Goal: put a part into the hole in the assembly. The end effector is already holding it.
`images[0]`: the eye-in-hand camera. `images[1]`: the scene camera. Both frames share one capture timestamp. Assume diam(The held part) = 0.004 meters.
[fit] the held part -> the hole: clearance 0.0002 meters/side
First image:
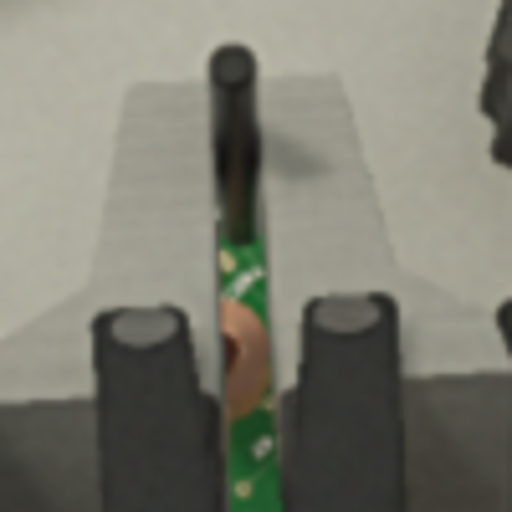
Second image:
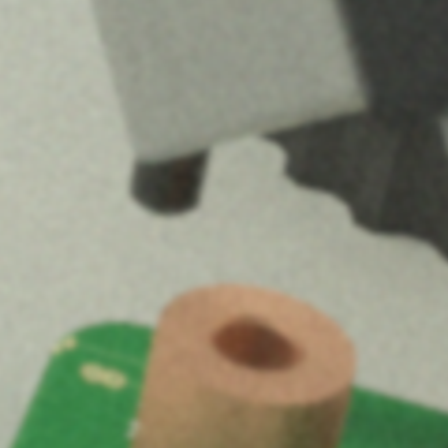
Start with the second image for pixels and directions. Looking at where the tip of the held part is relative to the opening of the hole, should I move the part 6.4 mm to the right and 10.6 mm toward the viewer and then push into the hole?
Yes. It's already straight, so go ahead.
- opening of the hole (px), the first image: [216, 350]
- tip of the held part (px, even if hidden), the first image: [240, 230]
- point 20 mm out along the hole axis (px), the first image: [210, 303]
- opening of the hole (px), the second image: [256, 342]
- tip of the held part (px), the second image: [162, 203]
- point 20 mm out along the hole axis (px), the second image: [329, 16]
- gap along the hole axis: 0.4 mm
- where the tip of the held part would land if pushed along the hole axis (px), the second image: [161, 209]
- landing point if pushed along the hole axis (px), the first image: [241, 231]

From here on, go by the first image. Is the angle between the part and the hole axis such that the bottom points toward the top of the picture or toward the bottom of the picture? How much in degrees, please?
0.0°
